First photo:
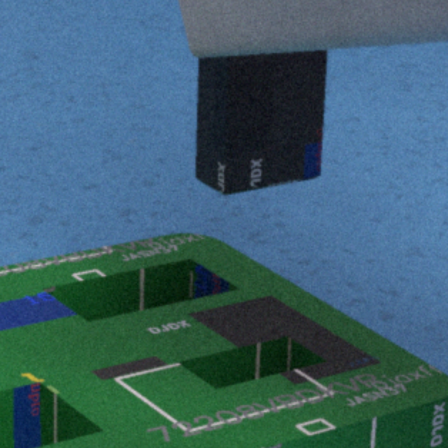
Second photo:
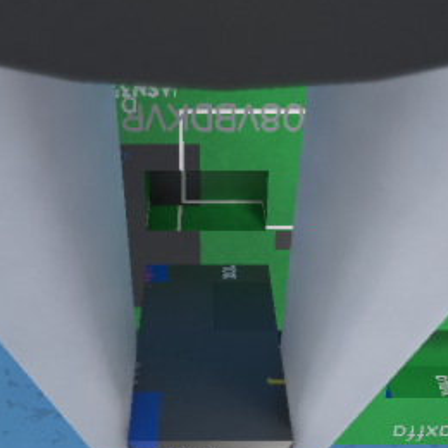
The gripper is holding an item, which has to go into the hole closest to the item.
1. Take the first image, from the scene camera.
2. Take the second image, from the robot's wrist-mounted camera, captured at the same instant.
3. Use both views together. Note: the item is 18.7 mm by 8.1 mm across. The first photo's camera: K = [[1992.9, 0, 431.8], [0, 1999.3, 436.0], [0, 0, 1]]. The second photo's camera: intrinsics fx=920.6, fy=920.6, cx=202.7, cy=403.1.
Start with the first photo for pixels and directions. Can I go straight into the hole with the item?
Yes. It's lined up and straight, so push it straight in.

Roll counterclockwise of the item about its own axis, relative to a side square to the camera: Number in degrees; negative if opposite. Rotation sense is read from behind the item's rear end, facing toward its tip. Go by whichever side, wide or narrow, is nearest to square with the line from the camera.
35.1
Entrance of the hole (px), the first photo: (253, 361)
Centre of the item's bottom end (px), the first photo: (258, 180)
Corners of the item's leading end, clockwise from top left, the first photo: (201, 182), (290, 166), (314, 178), (224, 195)
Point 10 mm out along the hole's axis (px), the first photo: (255, 306)
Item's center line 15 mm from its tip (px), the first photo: (262, 89)
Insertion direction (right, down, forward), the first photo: [-0.08, 0.89, 0.44]
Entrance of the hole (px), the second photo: (206, 201)
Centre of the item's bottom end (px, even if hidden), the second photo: (206, 286)
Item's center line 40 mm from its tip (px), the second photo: (209, 440)
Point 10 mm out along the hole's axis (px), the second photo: (206, 223)
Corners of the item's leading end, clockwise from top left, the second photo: (150, 266), (263, 266), (261, 304), (151, 305)
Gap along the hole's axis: 31.5 mm
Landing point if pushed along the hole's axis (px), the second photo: (206, 205)
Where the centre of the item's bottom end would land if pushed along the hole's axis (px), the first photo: (250, 359)

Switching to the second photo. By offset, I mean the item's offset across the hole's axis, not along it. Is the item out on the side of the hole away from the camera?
Yes

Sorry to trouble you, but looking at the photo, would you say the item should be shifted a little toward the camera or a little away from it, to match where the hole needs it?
toward
